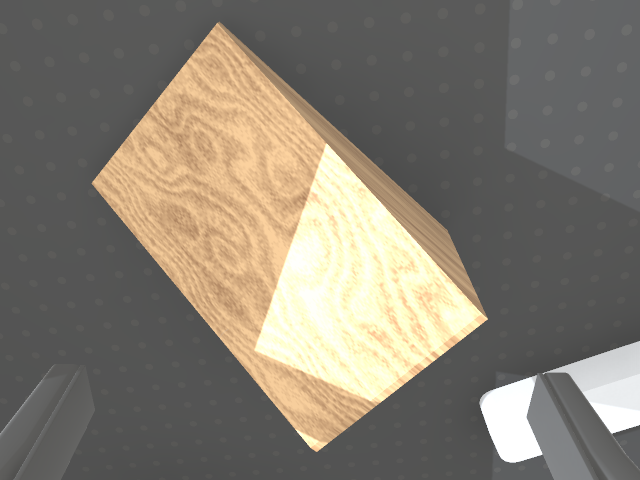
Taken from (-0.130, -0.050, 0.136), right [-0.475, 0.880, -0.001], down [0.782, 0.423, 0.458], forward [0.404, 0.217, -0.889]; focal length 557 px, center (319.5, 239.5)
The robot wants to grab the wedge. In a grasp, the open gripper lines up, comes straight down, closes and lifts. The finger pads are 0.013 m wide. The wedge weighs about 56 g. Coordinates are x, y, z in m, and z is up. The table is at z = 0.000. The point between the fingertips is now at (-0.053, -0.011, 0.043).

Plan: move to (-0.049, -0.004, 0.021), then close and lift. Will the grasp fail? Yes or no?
Yes

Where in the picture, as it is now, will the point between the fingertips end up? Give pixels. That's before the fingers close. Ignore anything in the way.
(329, 353)

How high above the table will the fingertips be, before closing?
0.021 m
